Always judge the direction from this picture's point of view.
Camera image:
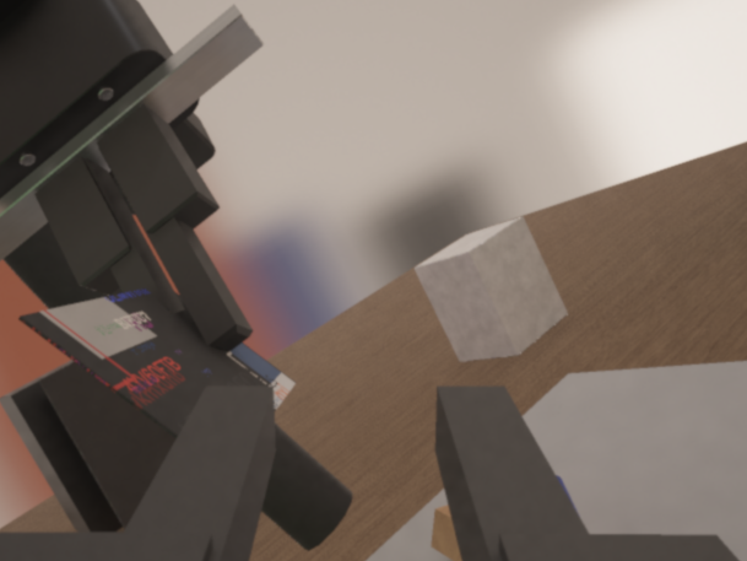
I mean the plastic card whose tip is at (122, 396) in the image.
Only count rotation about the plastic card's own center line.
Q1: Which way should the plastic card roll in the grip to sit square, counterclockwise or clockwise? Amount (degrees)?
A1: clockwise, 17 degrees
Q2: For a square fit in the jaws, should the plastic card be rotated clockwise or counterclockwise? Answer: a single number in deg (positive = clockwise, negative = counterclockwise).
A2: 17
